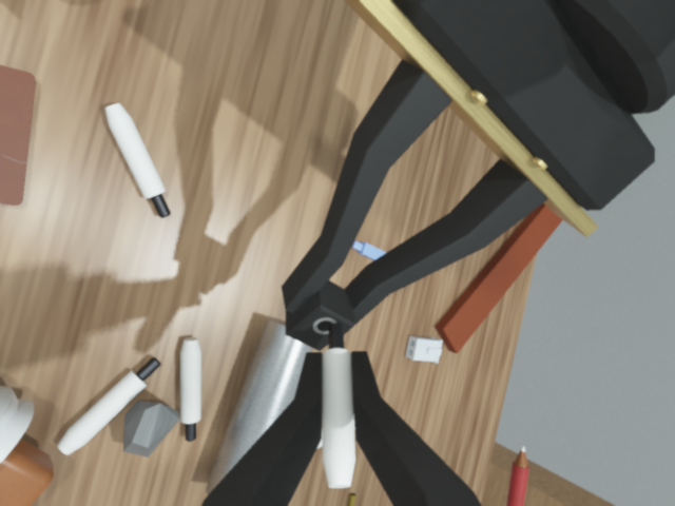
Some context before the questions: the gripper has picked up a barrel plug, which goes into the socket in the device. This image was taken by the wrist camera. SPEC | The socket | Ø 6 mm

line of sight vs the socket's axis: 50°
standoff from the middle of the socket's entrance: 1.6 mm
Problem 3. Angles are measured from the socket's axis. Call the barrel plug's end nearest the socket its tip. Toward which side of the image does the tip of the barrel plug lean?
Right
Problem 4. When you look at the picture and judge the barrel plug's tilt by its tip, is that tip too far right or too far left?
The tip is too far right.
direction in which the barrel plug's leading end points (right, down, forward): [-0.02, -0.82, 0.57]
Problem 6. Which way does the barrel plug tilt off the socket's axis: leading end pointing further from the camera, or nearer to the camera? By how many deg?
nearer, 15°
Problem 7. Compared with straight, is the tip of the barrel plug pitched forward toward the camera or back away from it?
The tip is pitched forward toward the camera.
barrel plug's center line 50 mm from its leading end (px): (339, 478)
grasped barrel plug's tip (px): (335, 325)
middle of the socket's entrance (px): (325, 325)
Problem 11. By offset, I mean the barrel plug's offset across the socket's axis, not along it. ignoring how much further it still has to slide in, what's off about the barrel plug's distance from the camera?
it's too close
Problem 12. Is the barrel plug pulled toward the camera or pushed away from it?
pulled
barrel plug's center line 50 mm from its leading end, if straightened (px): (351, 463)
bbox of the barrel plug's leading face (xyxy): [330, 322, 341, 327]
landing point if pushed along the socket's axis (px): (335, 321)
